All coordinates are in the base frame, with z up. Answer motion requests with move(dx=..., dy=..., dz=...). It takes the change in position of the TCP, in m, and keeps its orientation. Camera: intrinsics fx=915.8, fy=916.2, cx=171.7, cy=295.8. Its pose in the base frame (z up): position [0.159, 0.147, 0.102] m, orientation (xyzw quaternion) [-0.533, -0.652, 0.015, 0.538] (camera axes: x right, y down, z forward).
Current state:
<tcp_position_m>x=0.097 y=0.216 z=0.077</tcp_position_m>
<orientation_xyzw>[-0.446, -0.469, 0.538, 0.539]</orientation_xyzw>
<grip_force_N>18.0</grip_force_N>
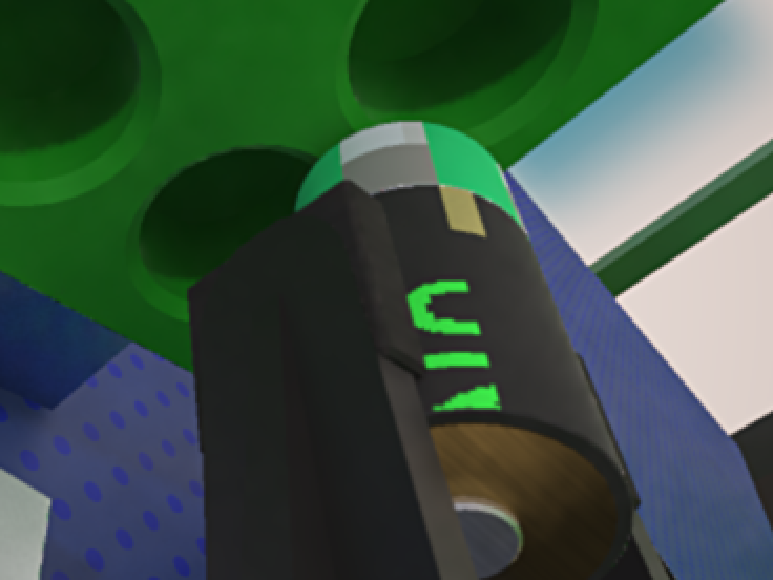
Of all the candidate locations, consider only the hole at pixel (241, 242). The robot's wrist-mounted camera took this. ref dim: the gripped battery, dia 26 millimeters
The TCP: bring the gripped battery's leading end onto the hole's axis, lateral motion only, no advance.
move(dx=0.000, dy=-0.010, dz=-0.017)
